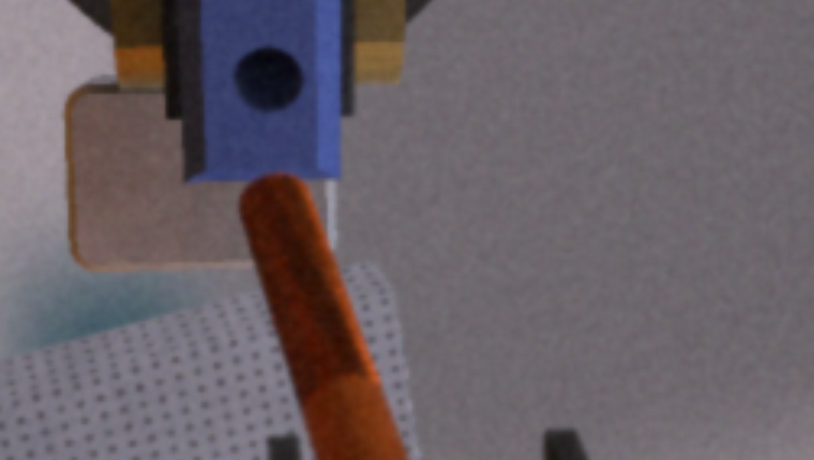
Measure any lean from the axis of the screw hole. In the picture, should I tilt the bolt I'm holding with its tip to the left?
No

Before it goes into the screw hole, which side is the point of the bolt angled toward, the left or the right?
It's angled toward the left.

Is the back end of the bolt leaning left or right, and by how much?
Right, 10°

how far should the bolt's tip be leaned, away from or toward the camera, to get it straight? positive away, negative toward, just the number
+13°
